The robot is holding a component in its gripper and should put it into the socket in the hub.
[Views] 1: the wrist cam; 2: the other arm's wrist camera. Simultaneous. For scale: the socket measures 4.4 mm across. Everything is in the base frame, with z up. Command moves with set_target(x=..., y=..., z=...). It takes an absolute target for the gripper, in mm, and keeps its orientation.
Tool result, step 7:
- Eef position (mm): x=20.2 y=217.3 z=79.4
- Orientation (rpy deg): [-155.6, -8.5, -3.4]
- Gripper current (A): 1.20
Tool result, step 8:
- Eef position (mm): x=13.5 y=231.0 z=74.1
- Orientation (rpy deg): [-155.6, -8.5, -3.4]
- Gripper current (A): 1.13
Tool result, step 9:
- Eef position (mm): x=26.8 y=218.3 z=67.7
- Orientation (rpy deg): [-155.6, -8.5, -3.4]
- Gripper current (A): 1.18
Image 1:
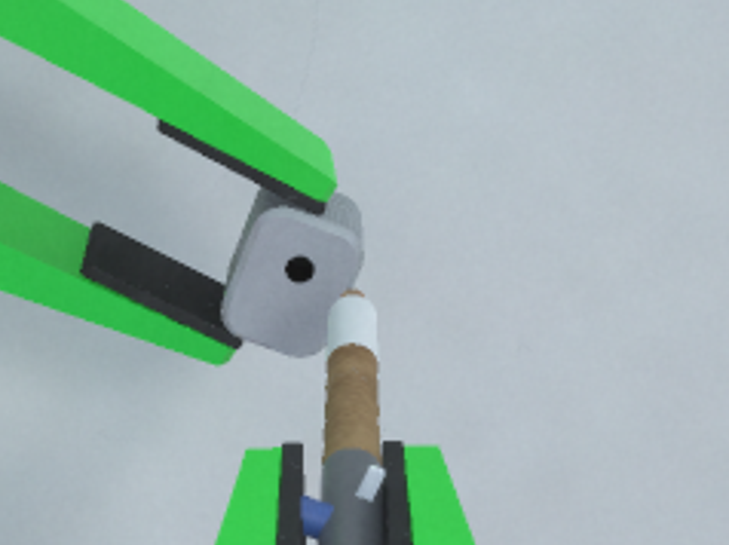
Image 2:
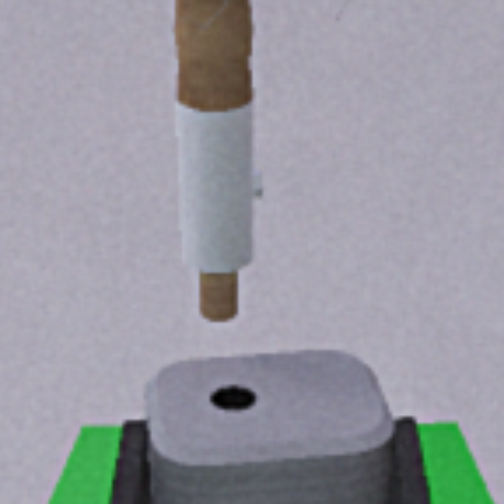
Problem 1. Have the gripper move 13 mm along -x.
set_target(x=13.8, y=218.3, z=67.7)
